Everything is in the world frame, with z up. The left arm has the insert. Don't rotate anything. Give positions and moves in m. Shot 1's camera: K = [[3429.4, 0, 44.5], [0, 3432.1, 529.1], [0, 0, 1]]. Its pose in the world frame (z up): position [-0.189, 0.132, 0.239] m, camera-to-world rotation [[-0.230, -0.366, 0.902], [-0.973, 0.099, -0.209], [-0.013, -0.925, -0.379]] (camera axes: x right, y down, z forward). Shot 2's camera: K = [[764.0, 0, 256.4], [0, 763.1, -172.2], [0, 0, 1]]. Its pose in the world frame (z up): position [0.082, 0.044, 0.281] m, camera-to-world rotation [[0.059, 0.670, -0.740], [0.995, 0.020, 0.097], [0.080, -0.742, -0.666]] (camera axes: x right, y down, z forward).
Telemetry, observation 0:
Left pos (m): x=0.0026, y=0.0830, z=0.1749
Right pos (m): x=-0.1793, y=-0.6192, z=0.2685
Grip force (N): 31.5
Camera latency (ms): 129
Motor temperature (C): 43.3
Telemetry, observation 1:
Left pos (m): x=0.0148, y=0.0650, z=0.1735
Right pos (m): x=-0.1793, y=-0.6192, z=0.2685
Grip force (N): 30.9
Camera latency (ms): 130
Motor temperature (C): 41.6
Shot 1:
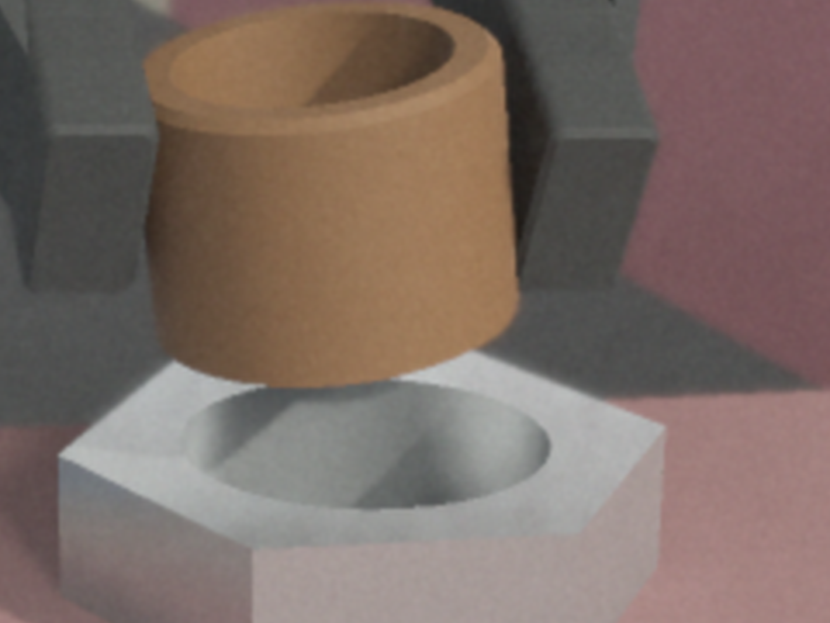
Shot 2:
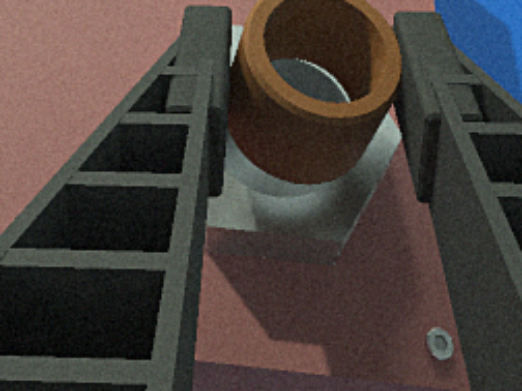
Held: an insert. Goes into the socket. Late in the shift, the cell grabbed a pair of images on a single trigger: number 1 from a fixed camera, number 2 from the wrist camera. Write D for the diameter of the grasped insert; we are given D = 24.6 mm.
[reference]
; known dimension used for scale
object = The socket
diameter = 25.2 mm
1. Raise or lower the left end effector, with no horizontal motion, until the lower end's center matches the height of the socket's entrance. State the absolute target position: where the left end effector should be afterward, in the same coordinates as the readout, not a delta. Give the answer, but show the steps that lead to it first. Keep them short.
Now at x=0.0148, y=0.0650, z=0.1735
Move by x=0.0000, y=0.0000, z=-0.0086
x: 0.0148 + 0.0000 = 0.0148
y: 0.0650 + 0.0000 = 0.0650
z: 0.1735 - 0.0086 = 0.1649
Answer: x=0.0148, y=0.0650, z=0.1649
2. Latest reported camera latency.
130 ms
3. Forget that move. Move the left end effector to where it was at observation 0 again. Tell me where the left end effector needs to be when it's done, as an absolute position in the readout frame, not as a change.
x=0.0026, y=0.0830, z=0.1749
